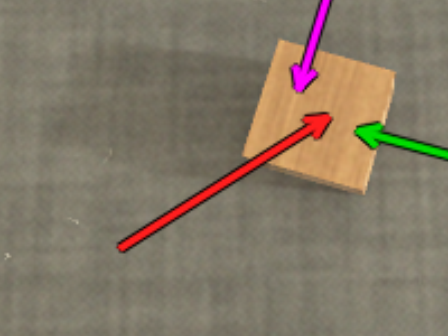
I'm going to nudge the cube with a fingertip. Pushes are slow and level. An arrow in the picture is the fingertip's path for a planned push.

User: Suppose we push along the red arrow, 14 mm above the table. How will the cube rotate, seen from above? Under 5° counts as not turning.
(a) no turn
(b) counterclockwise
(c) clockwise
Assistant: c
